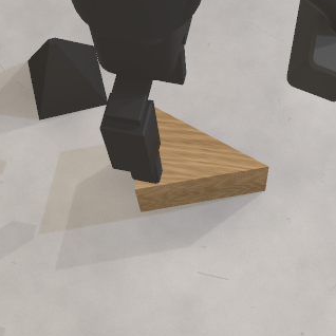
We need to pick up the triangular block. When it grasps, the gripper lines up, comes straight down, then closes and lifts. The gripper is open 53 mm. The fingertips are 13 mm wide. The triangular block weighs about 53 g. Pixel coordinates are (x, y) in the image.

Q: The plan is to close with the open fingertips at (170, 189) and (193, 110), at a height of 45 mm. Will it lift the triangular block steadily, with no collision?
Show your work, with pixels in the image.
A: Way in: clear.
Between the pads: nothing. They close 4 mm short of it.
Answer: No
